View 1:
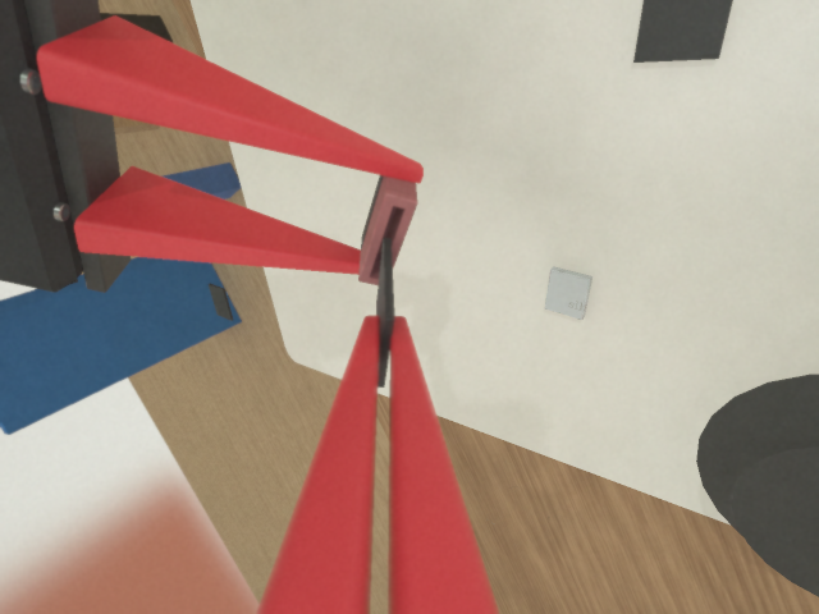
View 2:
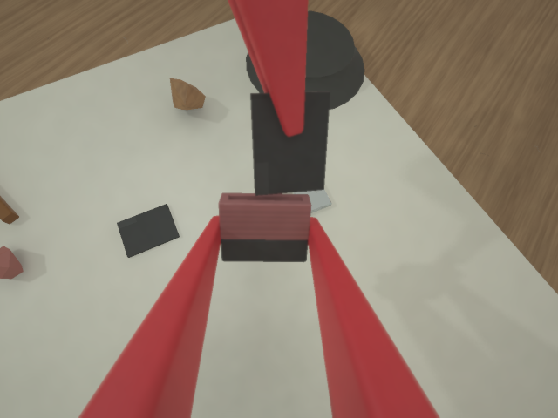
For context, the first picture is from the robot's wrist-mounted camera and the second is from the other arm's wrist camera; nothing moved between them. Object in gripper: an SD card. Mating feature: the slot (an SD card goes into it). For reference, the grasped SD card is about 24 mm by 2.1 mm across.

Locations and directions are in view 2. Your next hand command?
Tilt the SD card's back end 2° right, pivoting on its leading end. Turn it 10° clockwise, as seen from its back end. Shift the SD card 8 mm left and 2 mm toward the camera. Then push it straight in.

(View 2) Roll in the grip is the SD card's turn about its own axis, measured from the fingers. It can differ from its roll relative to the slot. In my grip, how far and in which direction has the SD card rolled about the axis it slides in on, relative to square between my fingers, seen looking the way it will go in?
5° clockwise

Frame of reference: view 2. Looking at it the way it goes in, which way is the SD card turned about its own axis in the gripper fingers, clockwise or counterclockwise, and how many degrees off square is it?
5° clockwise

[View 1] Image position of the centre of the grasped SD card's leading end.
(383, 273)

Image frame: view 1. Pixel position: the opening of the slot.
(386, 245)

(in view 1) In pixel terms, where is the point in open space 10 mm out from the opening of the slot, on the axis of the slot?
(385, 267)

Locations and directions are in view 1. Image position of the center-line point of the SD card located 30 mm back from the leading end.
(384, 349)

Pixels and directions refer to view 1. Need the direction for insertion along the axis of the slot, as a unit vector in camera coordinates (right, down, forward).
[-0.03, -0.69, 0.72]

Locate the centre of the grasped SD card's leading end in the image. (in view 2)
(289, 191)

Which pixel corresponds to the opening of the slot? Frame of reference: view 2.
(265, 198)

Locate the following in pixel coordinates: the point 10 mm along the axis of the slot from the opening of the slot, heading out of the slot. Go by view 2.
(265, 170)

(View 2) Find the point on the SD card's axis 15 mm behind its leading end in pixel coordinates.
(290, 148)

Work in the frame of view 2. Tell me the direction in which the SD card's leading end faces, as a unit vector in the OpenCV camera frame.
[0.01, 0.90, 0.44]

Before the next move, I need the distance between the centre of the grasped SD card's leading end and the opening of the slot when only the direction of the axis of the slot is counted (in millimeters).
2 mm

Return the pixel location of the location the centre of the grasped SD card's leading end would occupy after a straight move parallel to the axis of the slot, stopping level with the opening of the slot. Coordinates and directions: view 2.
(289, 196)

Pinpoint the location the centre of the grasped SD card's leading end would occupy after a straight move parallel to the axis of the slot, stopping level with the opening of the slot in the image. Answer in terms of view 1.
(383, 268)
